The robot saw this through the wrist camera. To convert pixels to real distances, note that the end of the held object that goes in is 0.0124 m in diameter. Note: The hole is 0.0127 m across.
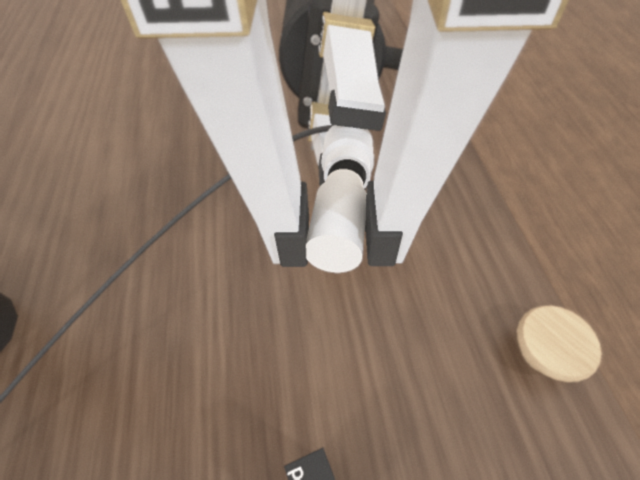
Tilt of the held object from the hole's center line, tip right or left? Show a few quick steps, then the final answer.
Tip at (344, 183)
30 mm back along its center line: (333, 253)
If it were straight, that would be at (341, 242)
The difference has a component of 8.5 px left
At about 3.64 px/mm, that's 8.5 / 3.64 = 2.3 mm
Its back end leans asin(2.3 / 30) = 4° that way, so its tip points right
Answer: Right
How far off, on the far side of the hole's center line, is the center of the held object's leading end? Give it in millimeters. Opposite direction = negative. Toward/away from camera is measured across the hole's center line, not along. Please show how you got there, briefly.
Tip at (344, 183), hole at (346, 176)
Gap along the axis ≈ 11.5 mm
Pushed straight in, it lands at (345, 166)
Its miss has a component of 10.1 px to the near side
Scale that way ≈ 2.48 px/mm
Offset = 10.1 / 2.48 = 4.1 mm
Answer: -4.1
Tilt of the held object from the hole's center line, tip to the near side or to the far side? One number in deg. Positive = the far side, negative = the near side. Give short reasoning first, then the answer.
Tip at (344, 183)
30 mm back along its center line: (333, 253)
If it were straight, that would be at (341, 242)
The difference has a component of 12.6 px to the far side
At about 2.74 px/mm, that's 12.6 / 2.74 = 4.6 mm
Its back end leans asin(4.6 / 30) = 9° that way, so its tip points to the near side
Answer: -9
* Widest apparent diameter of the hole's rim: 35 px
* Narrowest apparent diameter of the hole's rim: 31 px
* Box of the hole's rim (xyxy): [329, 160, 364, 191]
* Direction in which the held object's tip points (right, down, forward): [0.15, -0.74, 0.65]
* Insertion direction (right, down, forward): [0.07, -0.64, 0.77]
